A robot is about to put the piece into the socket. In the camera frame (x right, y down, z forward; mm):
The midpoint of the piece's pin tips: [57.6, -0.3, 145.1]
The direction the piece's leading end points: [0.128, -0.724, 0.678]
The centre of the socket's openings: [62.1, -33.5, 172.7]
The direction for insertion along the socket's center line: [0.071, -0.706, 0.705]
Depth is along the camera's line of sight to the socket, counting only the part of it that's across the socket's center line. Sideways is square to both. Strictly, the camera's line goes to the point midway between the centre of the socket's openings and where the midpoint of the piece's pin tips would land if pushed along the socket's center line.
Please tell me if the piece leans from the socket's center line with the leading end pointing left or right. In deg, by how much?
Right, 4 degrees

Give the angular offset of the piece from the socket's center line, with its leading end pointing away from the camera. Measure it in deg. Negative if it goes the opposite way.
0

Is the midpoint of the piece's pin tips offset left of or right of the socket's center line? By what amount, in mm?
Left, 3 mm

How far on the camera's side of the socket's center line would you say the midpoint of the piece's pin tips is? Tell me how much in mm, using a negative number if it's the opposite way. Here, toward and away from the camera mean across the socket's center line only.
-3
